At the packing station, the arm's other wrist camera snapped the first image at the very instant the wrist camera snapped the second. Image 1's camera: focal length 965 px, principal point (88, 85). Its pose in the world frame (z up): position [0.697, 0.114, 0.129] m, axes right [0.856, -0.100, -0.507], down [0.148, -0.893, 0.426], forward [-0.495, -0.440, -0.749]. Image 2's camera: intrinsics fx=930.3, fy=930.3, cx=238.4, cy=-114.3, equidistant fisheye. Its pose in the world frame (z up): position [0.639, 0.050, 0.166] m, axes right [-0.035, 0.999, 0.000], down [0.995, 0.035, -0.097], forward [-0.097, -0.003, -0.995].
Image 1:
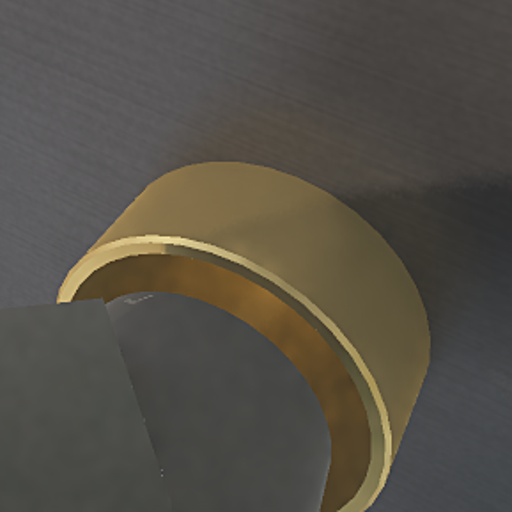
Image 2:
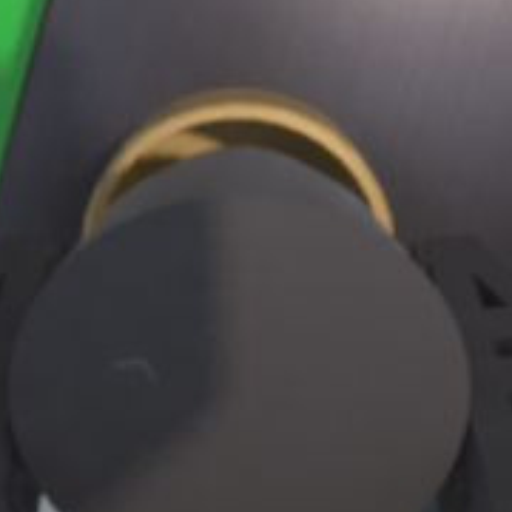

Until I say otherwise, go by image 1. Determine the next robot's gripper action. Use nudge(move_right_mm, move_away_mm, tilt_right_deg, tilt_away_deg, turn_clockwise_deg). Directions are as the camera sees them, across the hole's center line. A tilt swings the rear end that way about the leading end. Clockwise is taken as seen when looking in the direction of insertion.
nudge(0.1, -0.1, 0, 0, 0)
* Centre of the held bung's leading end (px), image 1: (197, 406)
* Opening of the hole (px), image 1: (205, 394)
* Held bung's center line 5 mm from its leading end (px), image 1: (172, 446)
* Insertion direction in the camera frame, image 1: [0.51, -0.43, 0.75]
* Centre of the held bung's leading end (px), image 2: (238, 259)
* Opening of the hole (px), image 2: (238, 255)
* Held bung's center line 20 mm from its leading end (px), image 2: (238, 330)
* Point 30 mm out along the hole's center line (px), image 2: (237, 372)
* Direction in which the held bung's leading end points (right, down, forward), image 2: [0.00, 0.10, 1.00]
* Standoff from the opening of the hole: 1.5 mm
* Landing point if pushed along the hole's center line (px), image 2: (238, 254)
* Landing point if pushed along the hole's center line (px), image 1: (205, 394)
